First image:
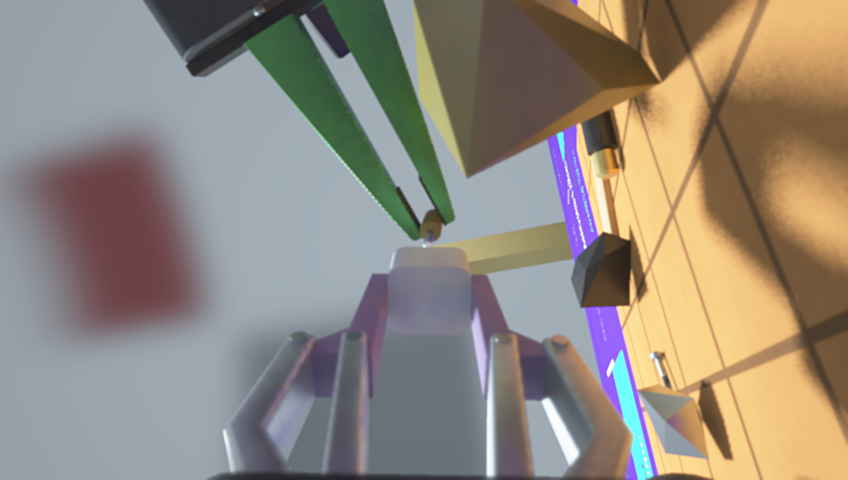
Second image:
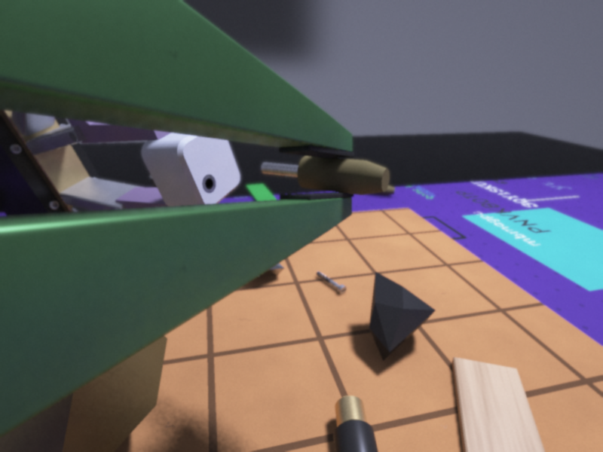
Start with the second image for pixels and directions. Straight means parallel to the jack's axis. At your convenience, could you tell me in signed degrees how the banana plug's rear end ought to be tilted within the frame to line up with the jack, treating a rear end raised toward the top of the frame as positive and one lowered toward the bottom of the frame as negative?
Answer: +5°
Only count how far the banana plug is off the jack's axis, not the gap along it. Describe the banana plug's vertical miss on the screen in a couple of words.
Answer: Too far up
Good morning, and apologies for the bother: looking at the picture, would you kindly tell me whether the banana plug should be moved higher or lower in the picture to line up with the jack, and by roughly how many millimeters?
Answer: Lower, by 6.4 mm
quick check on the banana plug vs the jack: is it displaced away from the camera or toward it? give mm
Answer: toward the camera, 0.9 mm
